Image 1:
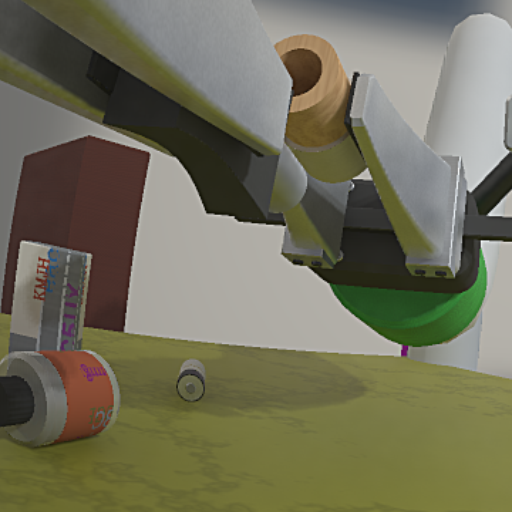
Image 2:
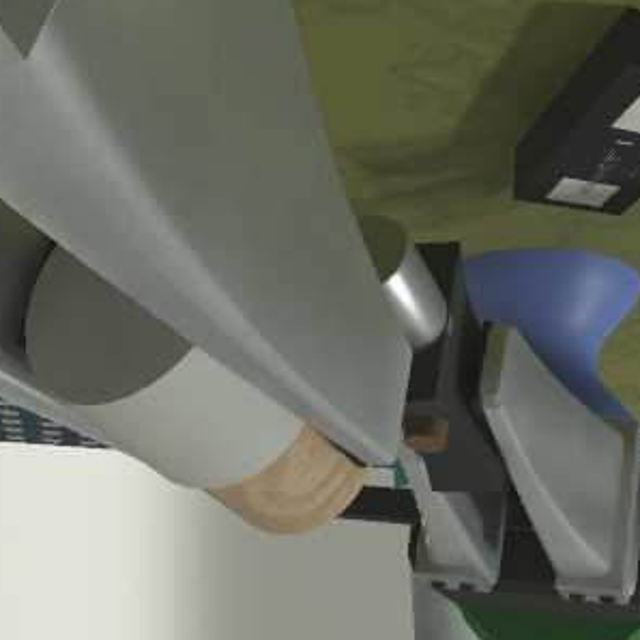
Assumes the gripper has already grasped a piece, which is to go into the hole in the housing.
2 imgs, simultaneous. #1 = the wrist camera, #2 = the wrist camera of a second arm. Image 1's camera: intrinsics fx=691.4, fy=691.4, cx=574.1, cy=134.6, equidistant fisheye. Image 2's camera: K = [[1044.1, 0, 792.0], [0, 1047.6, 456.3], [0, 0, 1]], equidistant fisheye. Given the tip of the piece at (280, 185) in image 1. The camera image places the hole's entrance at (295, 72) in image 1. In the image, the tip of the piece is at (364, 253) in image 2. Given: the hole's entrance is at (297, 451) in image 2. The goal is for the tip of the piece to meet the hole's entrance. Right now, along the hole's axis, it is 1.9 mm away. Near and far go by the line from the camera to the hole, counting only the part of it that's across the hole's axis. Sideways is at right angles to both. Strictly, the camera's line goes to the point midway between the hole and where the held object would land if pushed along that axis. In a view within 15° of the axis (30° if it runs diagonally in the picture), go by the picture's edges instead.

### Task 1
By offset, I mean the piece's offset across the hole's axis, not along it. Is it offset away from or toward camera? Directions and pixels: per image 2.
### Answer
Away

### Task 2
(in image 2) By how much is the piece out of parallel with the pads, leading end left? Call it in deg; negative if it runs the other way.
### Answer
3

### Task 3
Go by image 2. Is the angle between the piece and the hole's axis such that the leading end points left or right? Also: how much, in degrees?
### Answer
0°
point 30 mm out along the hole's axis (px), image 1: (259, 5)
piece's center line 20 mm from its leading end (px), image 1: (250, 151)
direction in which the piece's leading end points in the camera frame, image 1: [-0.05, 0.43, 0.90]
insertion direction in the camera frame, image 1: [-0.05, 0.43, 0.90]
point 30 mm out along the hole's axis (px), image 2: (374, 521)
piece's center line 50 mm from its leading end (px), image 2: (456, 394)
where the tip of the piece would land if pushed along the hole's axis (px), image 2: (360, 246)
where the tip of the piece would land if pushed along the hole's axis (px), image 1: (282, 188)
